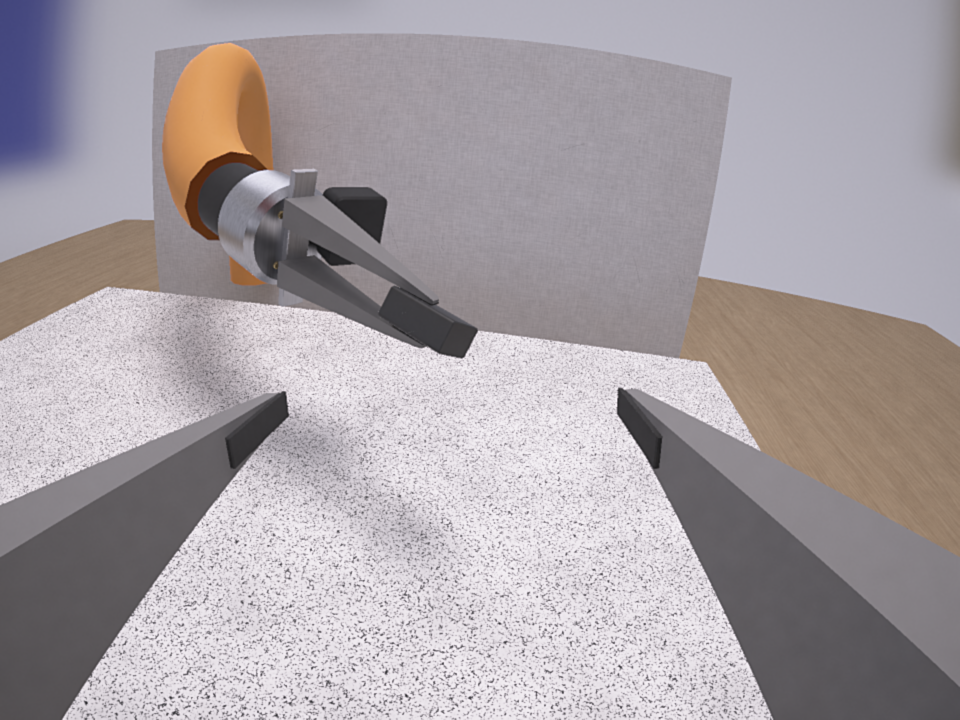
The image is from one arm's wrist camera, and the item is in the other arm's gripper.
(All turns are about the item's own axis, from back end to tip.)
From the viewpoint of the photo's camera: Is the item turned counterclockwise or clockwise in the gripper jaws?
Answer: Clockwise
